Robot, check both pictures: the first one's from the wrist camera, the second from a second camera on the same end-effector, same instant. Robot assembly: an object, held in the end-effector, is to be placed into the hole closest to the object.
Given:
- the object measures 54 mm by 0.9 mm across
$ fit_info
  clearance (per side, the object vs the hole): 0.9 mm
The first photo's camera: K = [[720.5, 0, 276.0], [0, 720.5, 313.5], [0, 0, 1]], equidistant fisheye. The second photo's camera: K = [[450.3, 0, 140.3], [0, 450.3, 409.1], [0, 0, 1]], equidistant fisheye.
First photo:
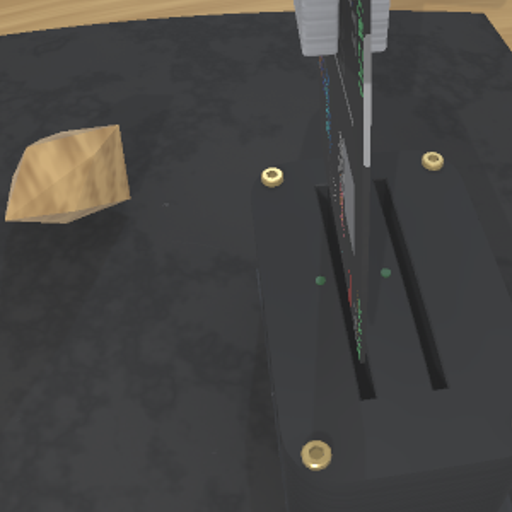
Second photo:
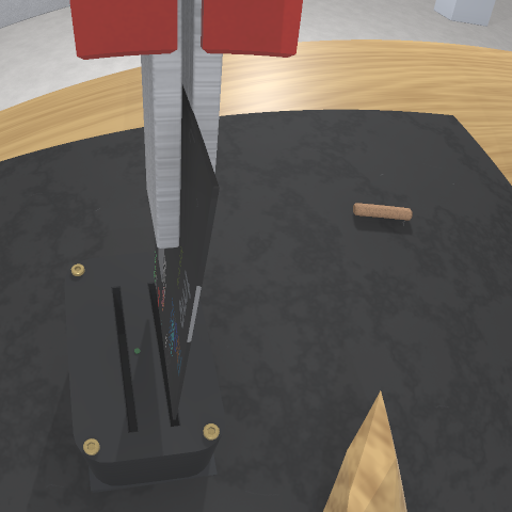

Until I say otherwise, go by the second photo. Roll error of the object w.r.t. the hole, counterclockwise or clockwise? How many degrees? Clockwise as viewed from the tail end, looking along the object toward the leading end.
Clockwise, 2°

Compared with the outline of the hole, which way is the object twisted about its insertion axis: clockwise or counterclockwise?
It's twisted clockwise.

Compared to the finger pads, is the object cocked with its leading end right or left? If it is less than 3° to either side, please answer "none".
none

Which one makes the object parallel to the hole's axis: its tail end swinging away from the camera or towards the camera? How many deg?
Towards, 1°

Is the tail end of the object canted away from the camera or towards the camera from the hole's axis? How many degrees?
Away, 1°

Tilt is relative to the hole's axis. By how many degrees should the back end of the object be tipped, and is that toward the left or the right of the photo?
2°, toward the left.

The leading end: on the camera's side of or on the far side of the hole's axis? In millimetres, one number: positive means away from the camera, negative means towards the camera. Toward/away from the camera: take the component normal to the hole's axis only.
-2

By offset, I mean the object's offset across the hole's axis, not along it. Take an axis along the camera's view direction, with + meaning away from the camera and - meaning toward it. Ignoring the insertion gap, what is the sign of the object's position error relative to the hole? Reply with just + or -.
-

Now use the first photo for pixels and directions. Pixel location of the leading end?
(341, 245)

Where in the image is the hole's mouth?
(343, 278)

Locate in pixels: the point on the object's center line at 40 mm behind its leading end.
(336, 75)

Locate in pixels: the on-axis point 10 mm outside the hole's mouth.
(343, 244)

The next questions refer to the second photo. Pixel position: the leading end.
(164, 341)

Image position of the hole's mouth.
(162, 348)

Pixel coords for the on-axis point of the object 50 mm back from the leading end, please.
(173, 231)

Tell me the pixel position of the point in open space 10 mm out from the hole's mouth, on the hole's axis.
(163, 333)

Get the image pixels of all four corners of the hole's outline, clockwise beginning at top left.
(148, 283), (155, 282), (179, 425), (171, 426)

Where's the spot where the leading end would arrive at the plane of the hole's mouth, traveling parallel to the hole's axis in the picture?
(163, 352)

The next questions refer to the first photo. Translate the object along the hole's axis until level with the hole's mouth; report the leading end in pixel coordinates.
(341, 271)

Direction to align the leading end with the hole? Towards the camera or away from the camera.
Towards
